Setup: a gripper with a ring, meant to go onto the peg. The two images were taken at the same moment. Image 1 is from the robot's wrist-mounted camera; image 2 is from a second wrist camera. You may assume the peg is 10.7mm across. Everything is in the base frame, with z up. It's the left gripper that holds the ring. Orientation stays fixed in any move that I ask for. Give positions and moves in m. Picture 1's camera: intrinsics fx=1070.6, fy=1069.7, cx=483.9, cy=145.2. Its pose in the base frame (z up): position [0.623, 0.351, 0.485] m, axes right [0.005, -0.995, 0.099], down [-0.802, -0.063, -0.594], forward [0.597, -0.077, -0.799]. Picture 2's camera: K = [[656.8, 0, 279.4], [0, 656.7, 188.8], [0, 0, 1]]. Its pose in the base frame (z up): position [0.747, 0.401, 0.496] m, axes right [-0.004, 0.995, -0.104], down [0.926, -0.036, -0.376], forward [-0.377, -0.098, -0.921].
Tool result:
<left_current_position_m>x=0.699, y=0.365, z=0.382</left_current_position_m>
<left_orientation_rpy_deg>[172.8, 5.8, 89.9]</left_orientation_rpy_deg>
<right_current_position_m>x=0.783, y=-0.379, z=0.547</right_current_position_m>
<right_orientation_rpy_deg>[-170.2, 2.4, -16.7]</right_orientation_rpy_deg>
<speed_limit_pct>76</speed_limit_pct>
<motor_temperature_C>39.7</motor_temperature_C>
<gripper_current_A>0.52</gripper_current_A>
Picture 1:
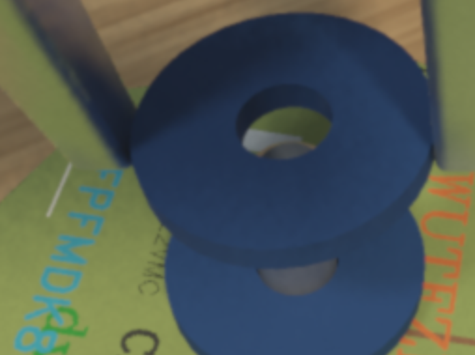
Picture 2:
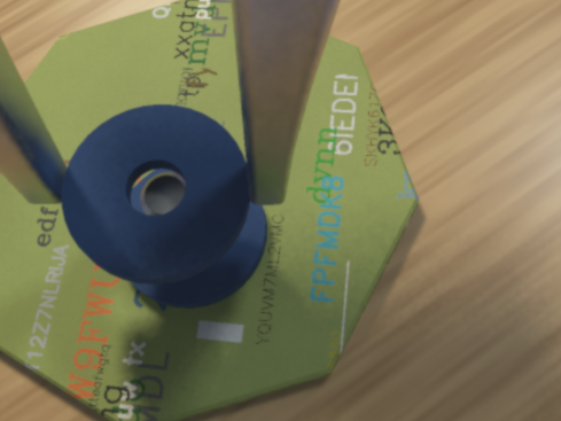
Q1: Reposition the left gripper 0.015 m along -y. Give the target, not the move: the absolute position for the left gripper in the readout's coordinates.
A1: x=0.699, y=0.350, z=0.382

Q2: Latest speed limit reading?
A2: 76%

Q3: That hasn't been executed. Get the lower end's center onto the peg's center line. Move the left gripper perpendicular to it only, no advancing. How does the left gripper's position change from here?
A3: x=-0.002, y=0.000, z=0.000
